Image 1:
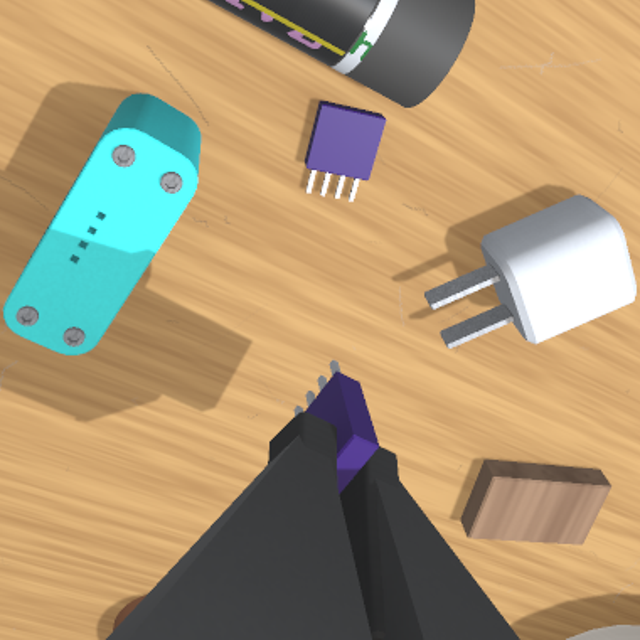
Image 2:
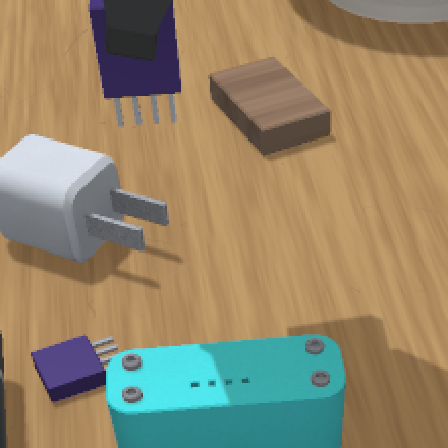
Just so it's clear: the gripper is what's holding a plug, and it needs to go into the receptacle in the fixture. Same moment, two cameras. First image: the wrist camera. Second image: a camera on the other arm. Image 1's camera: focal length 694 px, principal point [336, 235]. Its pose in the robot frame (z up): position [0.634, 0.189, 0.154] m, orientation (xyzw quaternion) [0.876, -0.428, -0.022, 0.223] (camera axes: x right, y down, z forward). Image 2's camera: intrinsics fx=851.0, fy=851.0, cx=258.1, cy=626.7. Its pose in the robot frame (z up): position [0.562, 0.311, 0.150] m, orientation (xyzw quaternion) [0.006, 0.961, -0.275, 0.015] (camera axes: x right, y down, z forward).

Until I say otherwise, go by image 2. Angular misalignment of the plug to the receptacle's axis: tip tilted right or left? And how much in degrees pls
0°

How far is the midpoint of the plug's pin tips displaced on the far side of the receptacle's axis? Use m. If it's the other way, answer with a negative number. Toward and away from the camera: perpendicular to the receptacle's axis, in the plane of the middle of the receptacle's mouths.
0.0417

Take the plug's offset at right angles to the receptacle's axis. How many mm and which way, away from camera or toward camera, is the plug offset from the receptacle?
41.7 mm away from the camera.
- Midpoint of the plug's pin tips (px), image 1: [315, 386]
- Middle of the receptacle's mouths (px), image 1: [87, 238]
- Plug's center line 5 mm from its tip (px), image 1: [319, 405]
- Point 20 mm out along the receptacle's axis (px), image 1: [66, 288]
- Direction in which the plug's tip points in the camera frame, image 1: [-0.16, -0.41, 0.90]
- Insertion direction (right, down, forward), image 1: [-0.15, -0.41, 0.90]
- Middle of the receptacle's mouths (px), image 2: [220, 381]
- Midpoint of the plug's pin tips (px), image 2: [147, 123]
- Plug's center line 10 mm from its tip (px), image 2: [140, 69]
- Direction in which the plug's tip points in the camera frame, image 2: [0.03, 0.53, 0.84]
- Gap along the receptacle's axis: 0.0311 m
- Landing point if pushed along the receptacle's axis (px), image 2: [166, 261]
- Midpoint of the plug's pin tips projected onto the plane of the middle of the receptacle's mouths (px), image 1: [297, 295]

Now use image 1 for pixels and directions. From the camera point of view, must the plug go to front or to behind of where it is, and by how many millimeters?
To front, 10.1 mm

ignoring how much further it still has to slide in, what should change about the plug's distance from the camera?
make it closer
